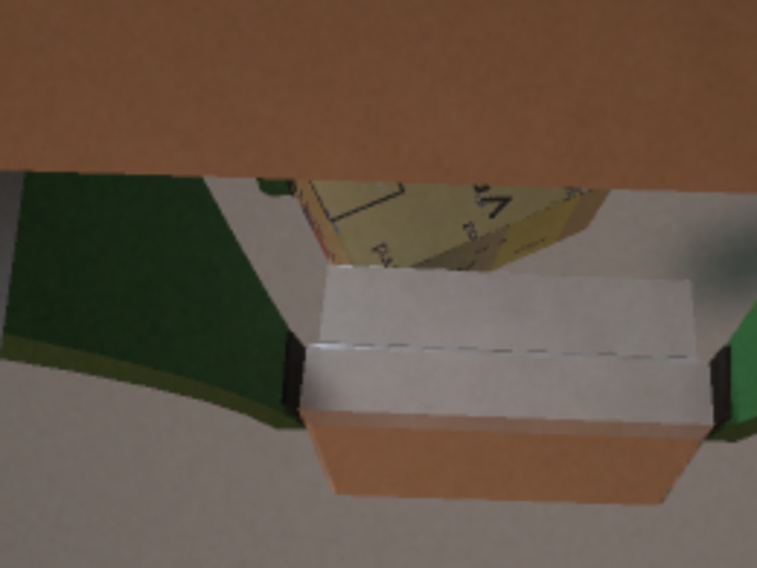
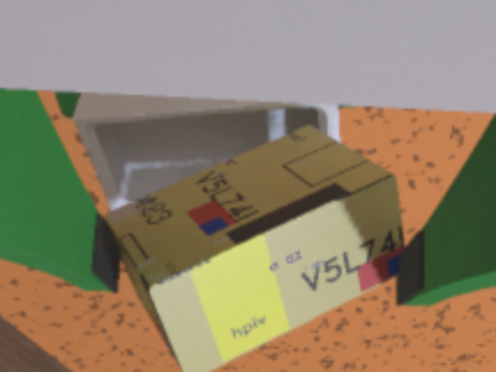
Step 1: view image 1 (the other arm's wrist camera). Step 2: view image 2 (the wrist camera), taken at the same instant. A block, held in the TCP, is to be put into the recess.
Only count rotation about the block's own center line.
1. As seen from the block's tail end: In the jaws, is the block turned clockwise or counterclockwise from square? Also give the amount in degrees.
17 degrees counterclockwise

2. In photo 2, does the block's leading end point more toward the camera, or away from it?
Away
